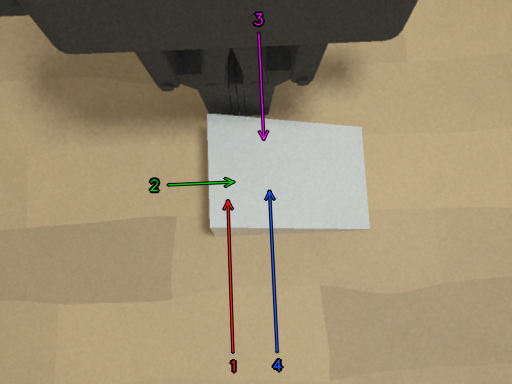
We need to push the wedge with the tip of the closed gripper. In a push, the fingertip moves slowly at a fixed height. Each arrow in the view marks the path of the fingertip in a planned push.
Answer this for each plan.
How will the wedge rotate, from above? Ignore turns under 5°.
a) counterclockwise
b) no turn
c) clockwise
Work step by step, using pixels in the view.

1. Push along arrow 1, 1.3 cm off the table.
Center of mass: (269, 177)
Path: (232, 352) to (227, 201)
Looking along the push, its line passes 1.6 cm left of the center of mass.
Pushing on the left turns it clockwise.
Answer: c
